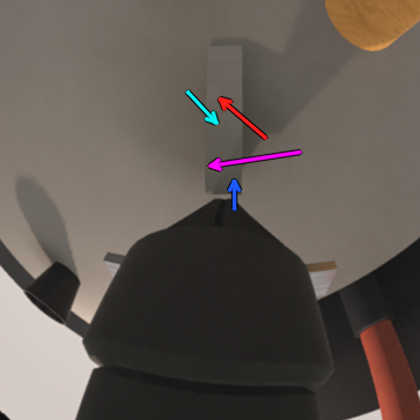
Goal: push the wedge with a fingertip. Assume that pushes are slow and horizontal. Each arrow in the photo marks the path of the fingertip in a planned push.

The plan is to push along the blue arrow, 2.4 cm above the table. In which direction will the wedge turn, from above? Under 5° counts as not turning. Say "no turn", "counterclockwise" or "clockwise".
no turn
